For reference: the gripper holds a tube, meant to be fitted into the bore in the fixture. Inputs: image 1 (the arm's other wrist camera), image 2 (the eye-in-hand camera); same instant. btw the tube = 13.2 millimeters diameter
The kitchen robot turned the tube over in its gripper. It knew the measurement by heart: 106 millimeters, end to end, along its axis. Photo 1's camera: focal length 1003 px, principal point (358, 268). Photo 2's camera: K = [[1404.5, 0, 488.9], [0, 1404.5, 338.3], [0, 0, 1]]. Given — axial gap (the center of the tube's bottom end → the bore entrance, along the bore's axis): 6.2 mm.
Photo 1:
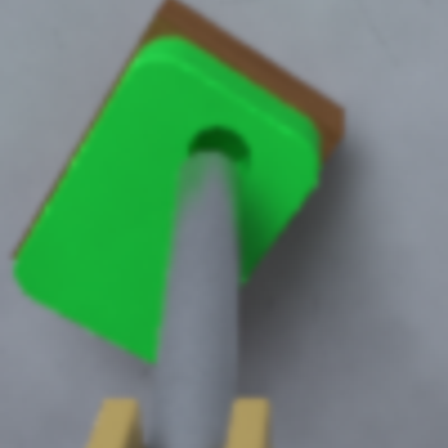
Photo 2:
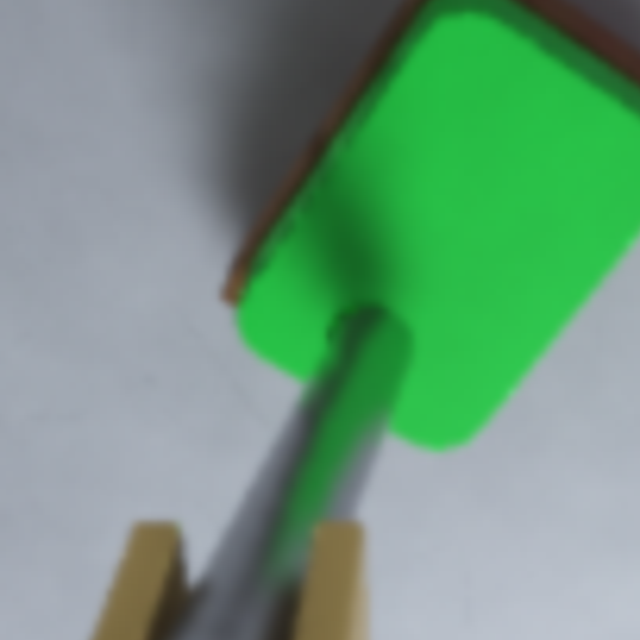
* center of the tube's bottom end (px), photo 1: (209, 178)
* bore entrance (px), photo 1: (219, 156)
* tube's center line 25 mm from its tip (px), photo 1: (204, 251)
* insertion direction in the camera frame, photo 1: [0.00, -0.48, 0.87]
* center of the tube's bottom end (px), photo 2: (374, 346)
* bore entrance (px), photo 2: (368, 340)
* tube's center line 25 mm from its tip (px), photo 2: (346, 406)
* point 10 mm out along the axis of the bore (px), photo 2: (363, 371)
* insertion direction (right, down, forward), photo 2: [0.00, -0.48, 0.87]
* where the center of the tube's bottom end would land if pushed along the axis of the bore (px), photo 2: (376, 327)
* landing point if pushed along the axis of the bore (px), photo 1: (213, 167)
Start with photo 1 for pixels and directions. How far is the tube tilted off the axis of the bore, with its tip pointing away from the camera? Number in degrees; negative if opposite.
-7
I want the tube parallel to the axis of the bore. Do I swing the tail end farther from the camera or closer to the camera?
closer
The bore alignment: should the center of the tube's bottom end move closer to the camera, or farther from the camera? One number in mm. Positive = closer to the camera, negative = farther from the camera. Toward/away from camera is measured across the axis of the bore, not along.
+2.8
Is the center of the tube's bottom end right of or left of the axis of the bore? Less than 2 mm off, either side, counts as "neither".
neither
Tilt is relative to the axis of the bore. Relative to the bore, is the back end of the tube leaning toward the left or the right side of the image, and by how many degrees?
Toward the right side, 7 degrees
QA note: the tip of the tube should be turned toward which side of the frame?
Right
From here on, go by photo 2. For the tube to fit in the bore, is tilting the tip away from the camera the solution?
No
